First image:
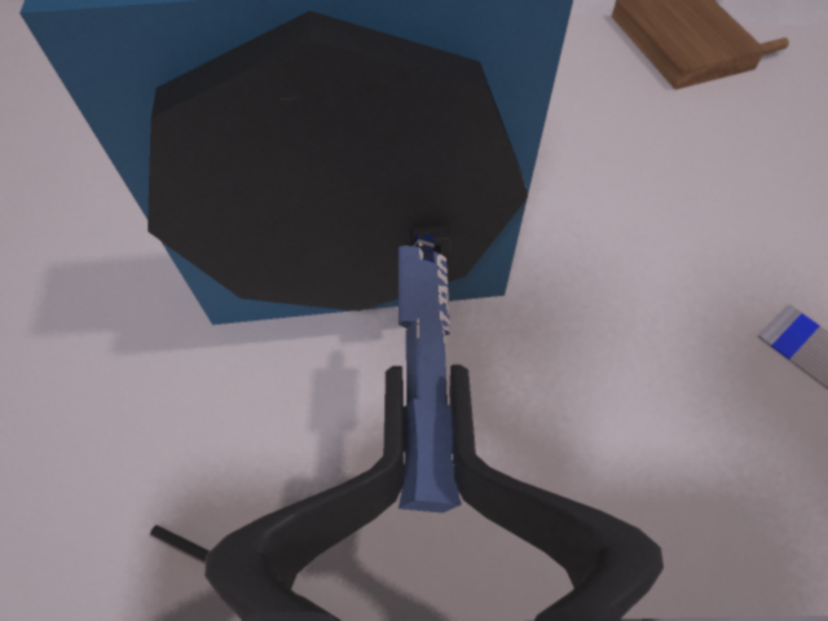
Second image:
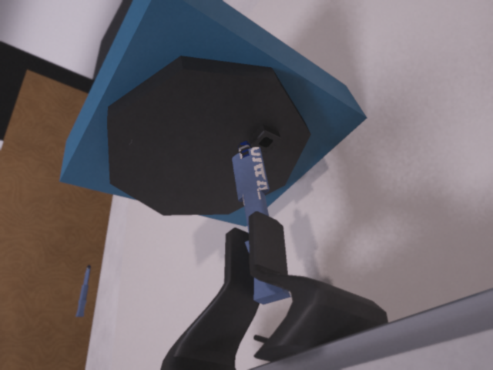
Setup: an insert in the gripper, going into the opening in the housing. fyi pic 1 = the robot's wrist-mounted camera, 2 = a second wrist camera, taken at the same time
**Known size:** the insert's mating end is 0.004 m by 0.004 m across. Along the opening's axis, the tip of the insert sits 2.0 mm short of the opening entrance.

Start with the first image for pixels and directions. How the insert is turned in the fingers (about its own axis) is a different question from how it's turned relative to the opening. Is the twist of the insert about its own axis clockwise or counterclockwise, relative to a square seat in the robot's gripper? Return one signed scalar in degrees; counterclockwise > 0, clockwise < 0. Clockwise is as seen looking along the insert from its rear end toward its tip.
-26
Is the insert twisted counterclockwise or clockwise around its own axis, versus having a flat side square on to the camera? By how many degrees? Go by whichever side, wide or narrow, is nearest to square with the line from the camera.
Unclear from this view: somewhere between 41° clockwise and 10° clockwise. I'd look again from closer, or from another side.
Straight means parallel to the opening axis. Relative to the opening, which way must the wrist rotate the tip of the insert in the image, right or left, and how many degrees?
Left, 6 degrees
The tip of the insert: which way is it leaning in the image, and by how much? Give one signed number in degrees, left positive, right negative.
-6°
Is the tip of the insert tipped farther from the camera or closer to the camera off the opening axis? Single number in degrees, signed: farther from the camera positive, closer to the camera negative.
1
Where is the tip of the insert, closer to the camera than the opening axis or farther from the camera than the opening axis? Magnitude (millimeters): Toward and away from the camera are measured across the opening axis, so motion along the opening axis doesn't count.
10 mm closer
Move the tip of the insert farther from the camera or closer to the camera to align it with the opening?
farther
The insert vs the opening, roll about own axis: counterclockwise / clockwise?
clockwise
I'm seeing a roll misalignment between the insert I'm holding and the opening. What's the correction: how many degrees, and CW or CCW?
26° CCW
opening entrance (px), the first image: x=431, y=251
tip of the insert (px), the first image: x=422, y=233
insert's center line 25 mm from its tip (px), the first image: x=424, y=334
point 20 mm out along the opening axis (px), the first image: x=443, y=325
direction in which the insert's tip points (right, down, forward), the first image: [-0.01, -0.86, 0.52]
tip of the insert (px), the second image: x=243, y=142
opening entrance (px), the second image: x=266, y=142
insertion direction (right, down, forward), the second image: [-0.20, -0.76, 0.62]
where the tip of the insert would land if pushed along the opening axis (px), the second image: x=242, y=138
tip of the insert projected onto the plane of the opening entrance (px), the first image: x=421, y=226
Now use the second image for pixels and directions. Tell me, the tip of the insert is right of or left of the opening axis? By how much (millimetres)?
8 mm left
